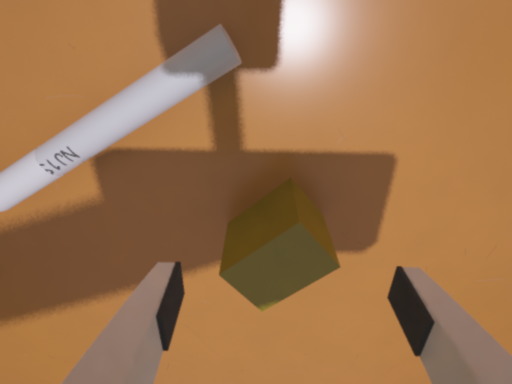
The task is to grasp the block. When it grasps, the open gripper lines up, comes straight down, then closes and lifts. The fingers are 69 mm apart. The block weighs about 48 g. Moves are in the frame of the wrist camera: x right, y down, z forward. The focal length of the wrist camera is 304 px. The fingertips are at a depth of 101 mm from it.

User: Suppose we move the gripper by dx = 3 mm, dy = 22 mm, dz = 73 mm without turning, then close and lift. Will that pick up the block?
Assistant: No.

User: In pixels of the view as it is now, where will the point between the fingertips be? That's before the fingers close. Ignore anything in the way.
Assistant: (280, 280)

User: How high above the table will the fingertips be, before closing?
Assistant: 11 mm

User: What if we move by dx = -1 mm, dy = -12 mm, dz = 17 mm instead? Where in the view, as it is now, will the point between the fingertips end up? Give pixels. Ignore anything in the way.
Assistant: (278, 235)

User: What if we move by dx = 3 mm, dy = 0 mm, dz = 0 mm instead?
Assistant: (295, 279)

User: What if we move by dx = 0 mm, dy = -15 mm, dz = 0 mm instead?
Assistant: (287, 234)

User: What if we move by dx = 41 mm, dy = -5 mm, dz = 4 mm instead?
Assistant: (405, 262)

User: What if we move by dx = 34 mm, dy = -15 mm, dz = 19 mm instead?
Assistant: (368, 226)

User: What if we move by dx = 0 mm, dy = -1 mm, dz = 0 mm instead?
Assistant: (286, 276)
